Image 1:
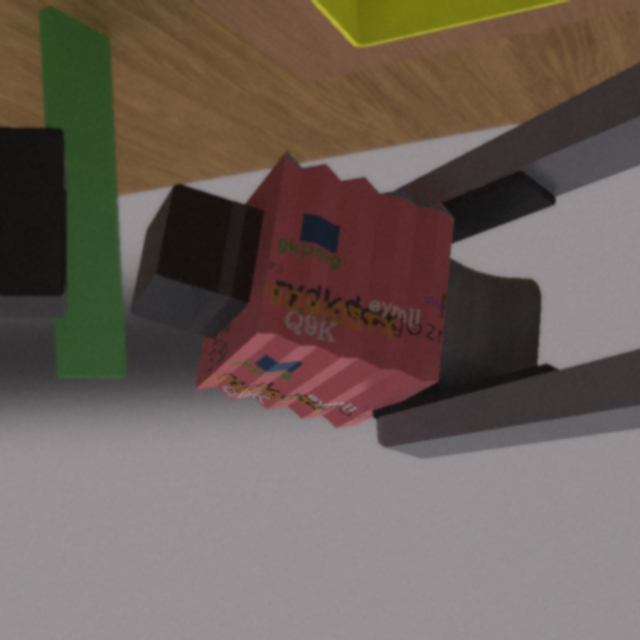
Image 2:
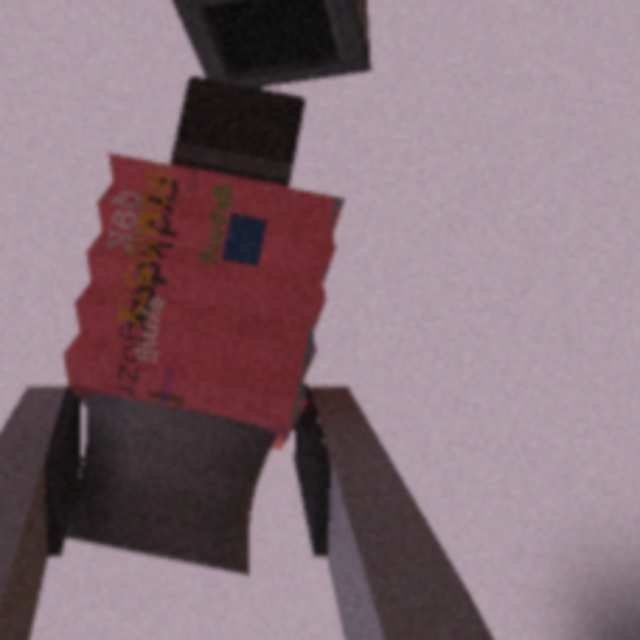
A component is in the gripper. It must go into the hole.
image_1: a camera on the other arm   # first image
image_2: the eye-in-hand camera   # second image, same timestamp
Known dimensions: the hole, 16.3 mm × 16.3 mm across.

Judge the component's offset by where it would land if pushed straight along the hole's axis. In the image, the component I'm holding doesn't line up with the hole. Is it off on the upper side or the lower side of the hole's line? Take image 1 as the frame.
lower

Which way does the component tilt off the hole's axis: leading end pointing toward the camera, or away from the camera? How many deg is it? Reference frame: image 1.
toward, 6°

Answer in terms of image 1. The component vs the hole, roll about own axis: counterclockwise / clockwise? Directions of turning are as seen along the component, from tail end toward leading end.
clockwise

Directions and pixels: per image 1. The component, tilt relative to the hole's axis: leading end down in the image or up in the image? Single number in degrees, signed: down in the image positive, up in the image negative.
-16

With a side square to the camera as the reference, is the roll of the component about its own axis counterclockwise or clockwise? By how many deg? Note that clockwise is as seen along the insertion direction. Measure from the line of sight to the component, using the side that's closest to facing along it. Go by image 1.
clockwise, 28°

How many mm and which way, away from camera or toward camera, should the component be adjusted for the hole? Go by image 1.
3.7 mm away from the camera.
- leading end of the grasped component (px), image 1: (150, 250)
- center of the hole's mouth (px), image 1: (65, 230)
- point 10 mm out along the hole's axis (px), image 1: (128, 231)
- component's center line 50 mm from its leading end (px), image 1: (433, 335)
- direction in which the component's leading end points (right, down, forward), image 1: [-0.95, -0.24, -0.21]
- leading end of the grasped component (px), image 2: (246, 107)
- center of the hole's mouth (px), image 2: (274, 36)
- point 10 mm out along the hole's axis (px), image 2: (276, 95)
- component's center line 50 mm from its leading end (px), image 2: (173, 462)
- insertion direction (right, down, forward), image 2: [0.00, -0.93, 0.38]
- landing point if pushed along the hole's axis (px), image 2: (245, 27)
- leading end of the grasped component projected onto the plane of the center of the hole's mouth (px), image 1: (65, 249)

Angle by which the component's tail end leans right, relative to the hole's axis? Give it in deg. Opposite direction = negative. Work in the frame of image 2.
-12
